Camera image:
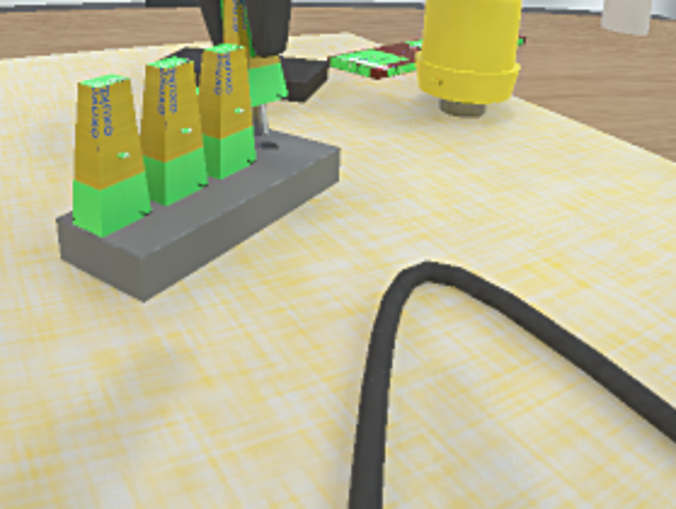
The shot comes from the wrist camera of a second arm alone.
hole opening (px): [267, 145]
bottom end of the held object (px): [260, 133]
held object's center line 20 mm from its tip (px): [253, 72]
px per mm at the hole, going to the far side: 1.1
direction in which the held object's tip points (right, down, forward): [0.10, 0.97, 0.24]
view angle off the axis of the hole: 69°
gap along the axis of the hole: 2.5 mm
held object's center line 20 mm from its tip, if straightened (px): [262, 73]
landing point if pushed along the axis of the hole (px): [260, 140]
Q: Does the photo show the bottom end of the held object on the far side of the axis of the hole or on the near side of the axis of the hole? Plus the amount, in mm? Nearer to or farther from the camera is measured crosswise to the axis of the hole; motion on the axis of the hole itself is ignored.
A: far side, 4.4 mm
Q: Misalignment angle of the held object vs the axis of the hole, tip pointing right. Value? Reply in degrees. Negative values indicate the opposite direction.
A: 8
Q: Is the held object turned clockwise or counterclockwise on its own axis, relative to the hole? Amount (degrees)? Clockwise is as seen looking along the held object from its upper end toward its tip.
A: Can't tell exactly from this view: somewhere between 52° clockwise and 1° counterclockwise. I'd look again from closer, or from another side.
